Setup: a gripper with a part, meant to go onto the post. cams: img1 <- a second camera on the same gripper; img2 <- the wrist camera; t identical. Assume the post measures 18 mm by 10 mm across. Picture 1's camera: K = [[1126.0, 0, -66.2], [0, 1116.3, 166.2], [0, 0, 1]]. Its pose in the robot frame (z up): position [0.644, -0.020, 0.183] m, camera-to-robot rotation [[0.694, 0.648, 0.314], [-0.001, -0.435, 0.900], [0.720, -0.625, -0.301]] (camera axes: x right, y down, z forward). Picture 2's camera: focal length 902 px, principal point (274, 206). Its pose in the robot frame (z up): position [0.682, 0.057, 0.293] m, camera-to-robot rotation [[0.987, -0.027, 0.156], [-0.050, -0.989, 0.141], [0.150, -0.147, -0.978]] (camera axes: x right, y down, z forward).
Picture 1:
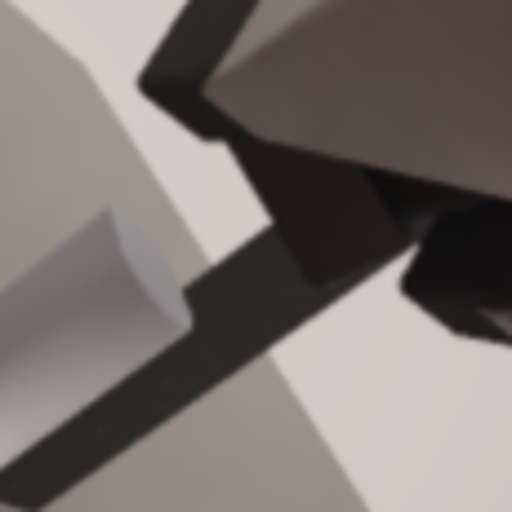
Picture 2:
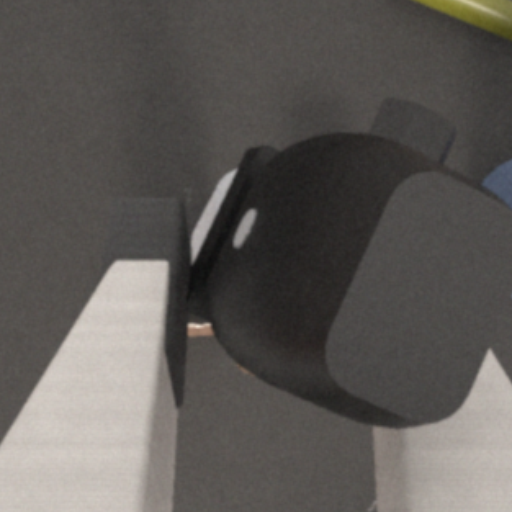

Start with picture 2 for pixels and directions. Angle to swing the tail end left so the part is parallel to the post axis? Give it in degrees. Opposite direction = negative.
6
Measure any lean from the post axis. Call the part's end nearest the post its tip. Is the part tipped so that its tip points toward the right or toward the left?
Its tip points toward the left.
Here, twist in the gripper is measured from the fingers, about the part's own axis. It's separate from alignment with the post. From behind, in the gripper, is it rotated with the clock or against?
with
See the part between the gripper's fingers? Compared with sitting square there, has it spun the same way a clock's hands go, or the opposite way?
It has spun the same way as a clock's hands, by 26°.
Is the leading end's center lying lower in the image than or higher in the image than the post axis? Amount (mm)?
4 mm lower
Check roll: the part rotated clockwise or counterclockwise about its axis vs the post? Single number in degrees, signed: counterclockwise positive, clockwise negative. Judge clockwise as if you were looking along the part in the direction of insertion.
-27
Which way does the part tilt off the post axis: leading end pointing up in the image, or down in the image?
up
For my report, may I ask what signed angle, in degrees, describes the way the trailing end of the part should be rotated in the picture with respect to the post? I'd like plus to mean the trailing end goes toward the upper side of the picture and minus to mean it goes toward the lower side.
+10°
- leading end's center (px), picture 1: (282, 188)
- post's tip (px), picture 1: (149, 262)
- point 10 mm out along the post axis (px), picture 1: (232, 199)
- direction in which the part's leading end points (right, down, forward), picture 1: [-0.77, 0.47, 0.43]
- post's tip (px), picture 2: (248, 226)
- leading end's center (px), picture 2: (261, 245)
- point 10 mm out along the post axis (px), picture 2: (257, 218)
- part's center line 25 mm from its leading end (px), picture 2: (315, 262)
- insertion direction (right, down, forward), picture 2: [-0.15, 0.15, 0.98]
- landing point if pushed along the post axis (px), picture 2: (247, 256)
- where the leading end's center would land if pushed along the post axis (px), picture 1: (155, 284)
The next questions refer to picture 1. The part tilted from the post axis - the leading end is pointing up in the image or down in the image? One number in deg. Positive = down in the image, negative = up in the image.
-10
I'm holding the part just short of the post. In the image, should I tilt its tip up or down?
Down
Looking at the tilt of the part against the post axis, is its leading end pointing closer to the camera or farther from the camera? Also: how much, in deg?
6° farther
